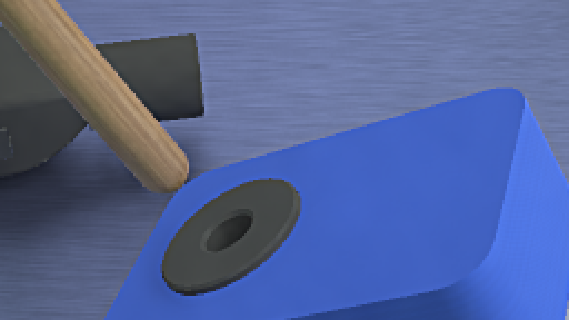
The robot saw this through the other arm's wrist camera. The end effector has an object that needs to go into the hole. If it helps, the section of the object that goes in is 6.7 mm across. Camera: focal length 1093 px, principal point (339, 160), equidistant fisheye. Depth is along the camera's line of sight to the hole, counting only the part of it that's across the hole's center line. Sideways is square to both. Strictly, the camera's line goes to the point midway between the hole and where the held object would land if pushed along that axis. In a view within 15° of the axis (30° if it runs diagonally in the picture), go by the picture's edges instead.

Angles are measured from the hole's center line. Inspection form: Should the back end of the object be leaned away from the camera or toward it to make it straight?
The back end should be leaned 2.3° away from the camera.
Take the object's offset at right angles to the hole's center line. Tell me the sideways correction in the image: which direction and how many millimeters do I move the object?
Right, 1.7 mm
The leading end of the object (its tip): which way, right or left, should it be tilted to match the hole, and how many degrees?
Left, 4.5°
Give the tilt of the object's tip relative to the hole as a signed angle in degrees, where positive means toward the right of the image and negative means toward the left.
+4.5°
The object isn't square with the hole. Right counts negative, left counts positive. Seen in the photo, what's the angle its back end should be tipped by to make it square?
-4.5°
